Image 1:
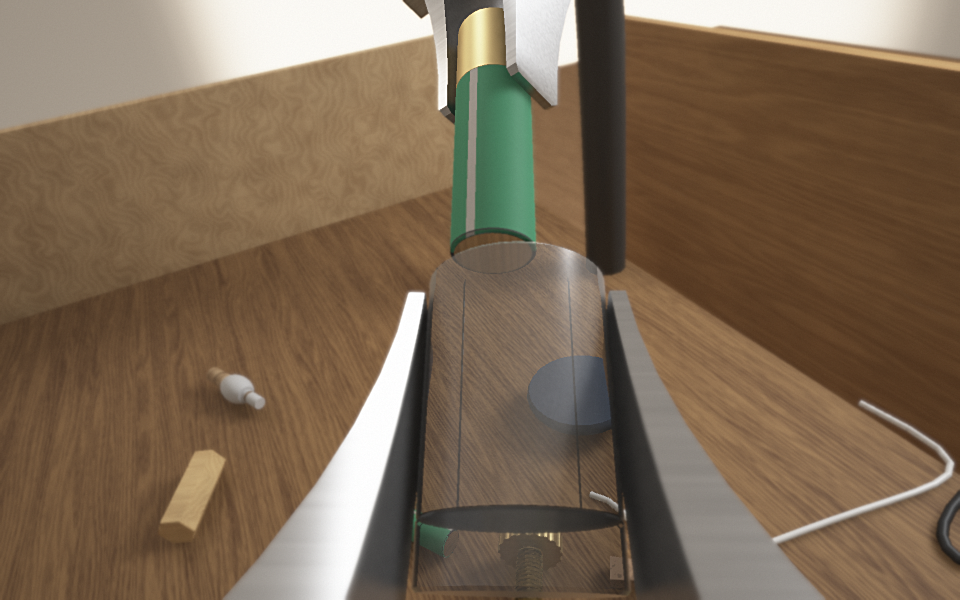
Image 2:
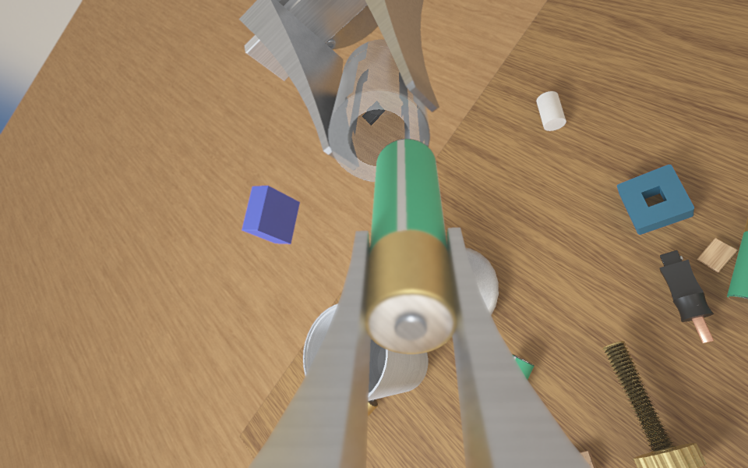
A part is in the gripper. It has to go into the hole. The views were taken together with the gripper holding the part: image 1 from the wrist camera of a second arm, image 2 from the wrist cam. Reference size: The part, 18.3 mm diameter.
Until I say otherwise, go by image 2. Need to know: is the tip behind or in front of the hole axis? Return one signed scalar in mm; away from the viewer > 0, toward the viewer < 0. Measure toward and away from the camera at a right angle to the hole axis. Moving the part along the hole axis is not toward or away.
2.9
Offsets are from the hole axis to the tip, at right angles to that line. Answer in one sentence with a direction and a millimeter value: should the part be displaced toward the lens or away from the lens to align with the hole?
It should be displaced 2.9 mm toward the lens.
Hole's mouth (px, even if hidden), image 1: (516, 286)
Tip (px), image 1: (493, 254)
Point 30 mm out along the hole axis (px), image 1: (514, 162)
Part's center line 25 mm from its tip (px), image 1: (493, 160)
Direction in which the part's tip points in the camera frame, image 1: [-0.01, 0.90, -0.44]
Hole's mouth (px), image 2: (378, 139)
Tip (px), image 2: (406, 165)
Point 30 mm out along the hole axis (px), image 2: (375, 188)
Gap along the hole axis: 12.1 mm
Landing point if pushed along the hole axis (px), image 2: (405, 147)
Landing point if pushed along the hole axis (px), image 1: (492, 305)
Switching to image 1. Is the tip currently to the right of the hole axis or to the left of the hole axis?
Left
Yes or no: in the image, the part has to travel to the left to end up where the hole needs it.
No
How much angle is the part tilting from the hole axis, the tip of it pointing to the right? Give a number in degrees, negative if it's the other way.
0
